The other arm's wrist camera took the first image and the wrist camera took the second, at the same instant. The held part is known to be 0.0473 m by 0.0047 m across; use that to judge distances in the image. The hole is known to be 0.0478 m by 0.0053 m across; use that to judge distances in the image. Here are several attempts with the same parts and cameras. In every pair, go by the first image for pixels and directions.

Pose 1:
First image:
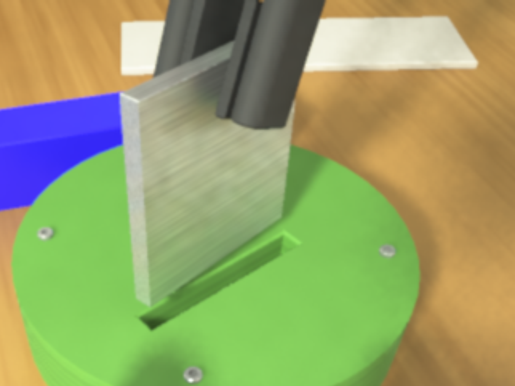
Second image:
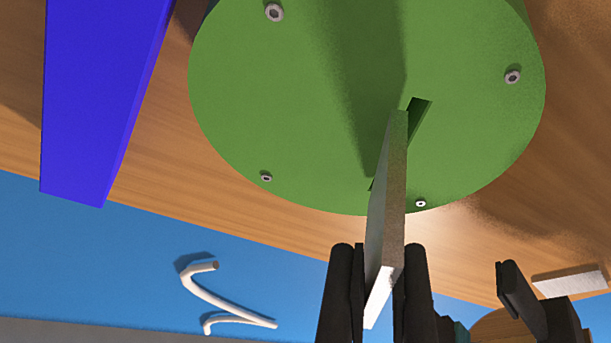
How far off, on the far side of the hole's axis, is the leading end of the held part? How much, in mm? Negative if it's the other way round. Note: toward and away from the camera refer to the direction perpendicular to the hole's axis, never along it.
+1.9

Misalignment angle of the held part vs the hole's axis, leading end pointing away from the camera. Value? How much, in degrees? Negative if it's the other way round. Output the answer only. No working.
-4

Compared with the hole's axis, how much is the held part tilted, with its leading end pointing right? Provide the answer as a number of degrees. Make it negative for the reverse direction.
+2

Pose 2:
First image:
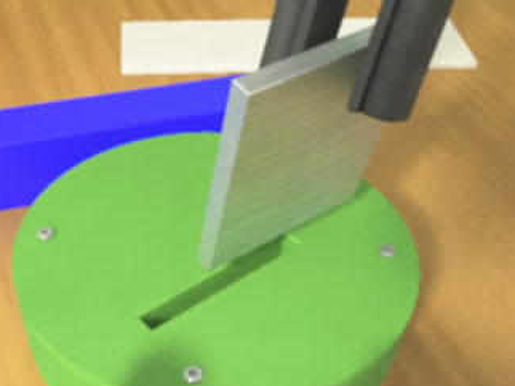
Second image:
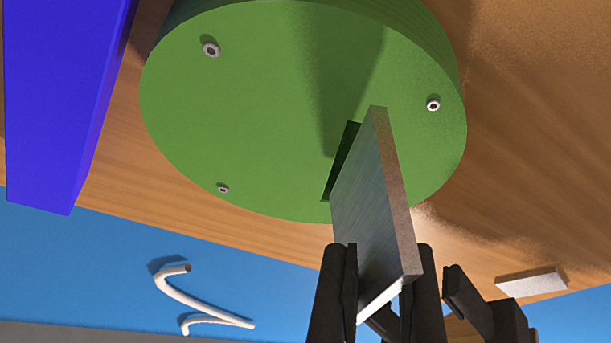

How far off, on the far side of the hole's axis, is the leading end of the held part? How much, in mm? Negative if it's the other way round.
+11.6

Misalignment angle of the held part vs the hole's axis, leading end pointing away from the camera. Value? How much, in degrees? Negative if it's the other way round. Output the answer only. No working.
+7

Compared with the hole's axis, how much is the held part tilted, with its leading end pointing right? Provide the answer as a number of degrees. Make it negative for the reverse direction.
-7

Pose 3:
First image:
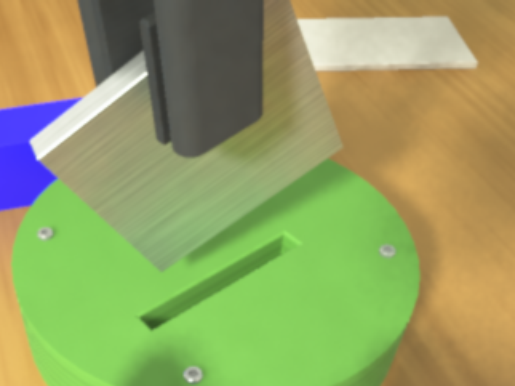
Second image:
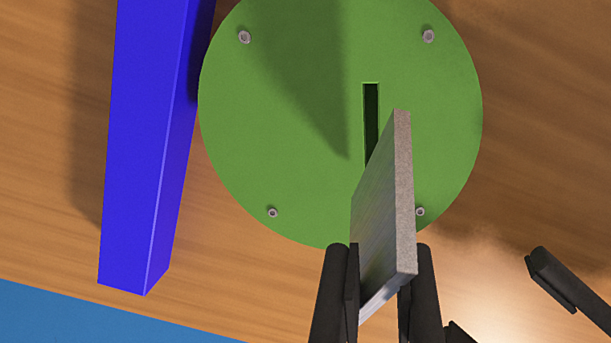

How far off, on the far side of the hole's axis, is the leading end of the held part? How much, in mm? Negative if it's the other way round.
+0.8

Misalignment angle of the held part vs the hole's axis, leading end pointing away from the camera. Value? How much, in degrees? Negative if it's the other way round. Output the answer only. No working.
+24

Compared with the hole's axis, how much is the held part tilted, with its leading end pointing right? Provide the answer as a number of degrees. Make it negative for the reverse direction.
+23

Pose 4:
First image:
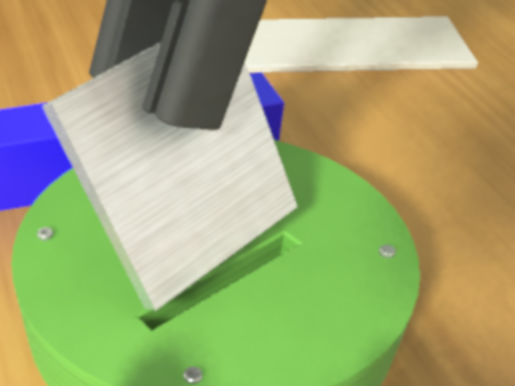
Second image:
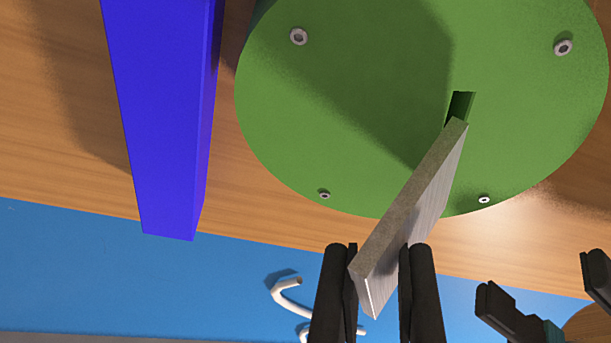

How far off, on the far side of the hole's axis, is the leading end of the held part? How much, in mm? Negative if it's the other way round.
-0.2

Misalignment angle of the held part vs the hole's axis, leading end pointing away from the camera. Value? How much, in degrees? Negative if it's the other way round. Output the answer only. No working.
-20

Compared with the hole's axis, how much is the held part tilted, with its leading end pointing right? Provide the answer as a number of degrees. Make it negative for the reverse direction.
+26
